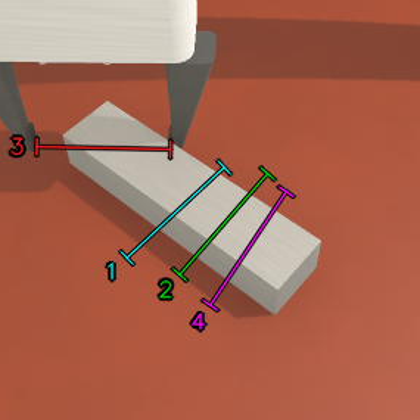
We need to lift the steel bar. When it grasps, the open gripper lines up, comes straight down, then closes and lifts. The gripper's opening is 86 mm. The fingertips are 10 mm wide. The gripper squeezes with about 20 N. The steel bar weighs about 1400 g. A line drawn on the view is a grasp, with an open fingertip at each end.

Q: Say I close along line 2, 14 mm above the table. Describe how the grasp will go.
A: It swings in the fingers, since they grip too far from its center of mass.
